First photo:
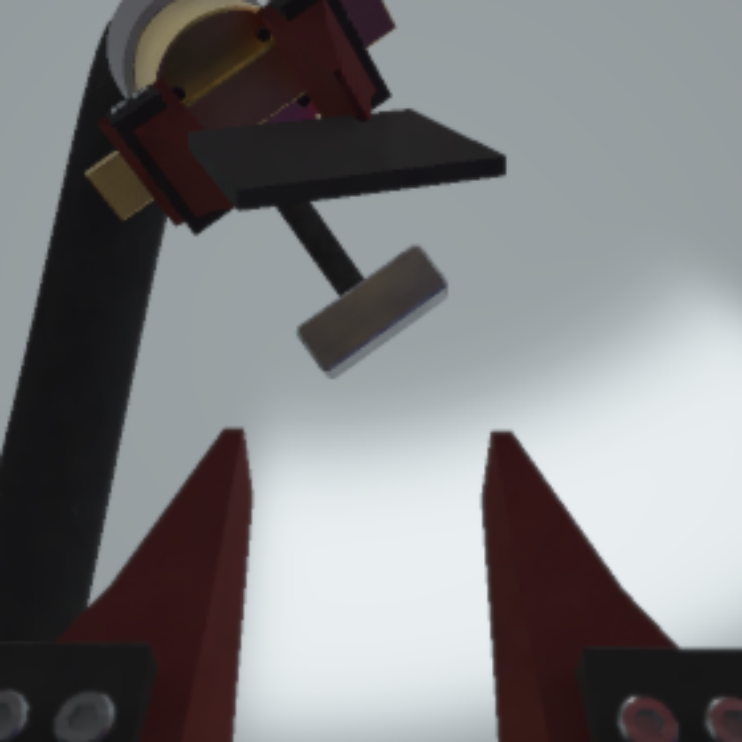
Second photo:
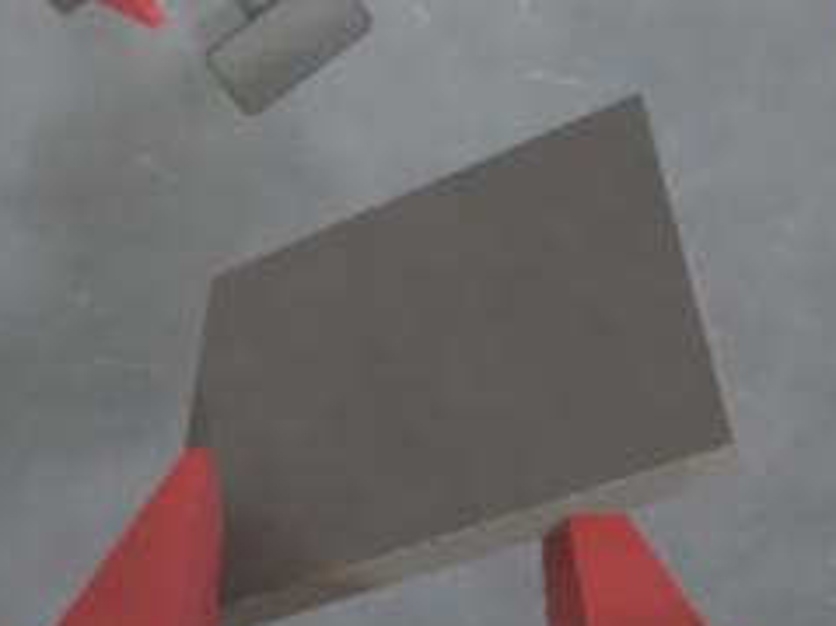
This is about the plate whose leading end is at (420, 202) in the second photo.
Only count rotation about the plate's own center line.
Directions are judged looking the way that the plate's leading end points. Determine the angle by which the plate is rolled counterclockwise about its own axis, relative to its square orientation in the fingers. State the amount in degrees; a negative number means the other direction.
29
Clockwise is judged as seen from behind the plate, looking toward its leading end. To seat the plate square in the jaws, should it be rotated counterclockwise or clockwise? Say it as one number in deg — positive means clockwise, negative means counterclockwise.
29
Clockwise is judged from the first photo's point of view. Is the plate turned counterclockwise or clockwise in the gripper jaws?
Clockwise
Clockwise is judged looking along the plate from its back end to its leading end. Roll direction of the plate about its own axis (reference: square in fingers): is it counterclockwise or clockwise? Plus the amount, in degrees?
Counterclockwise, 29 degrees
